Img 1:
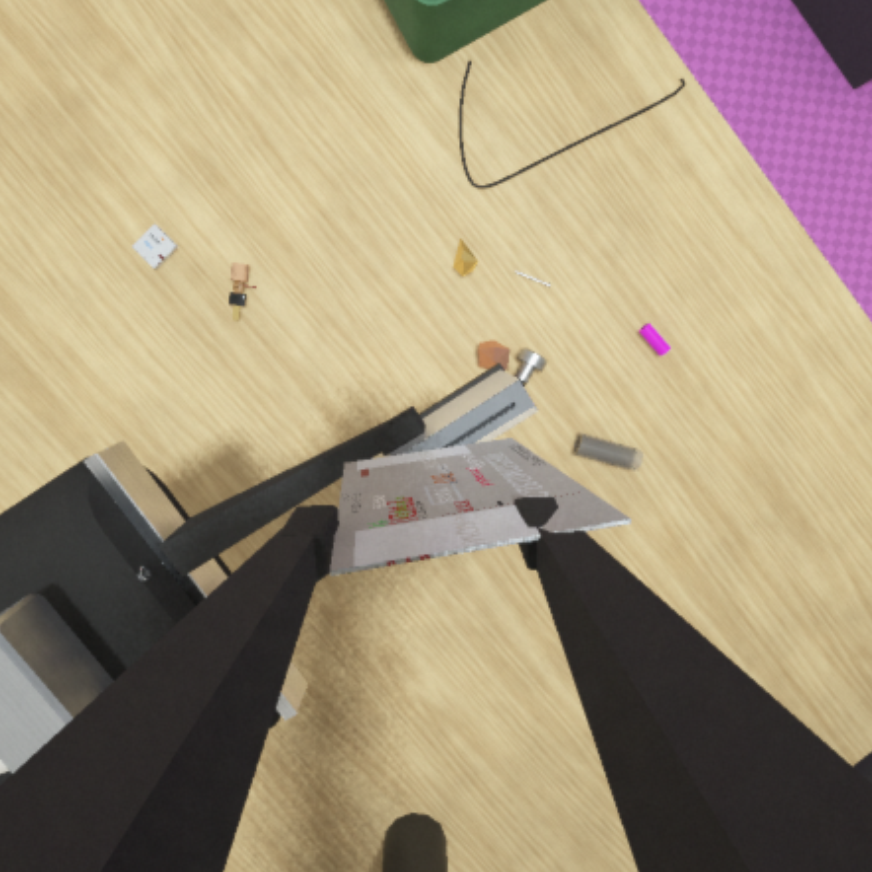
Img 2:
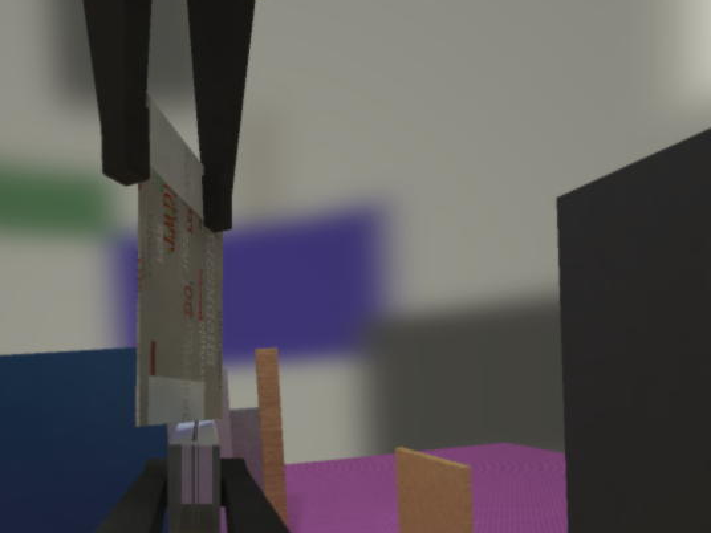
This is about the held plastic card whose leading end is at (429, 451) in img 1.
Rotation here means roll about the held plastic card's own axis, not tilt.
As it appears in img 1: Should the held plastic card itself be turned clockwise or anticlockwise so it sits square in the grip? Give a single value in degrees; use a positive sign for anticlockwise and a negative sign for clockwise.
-5
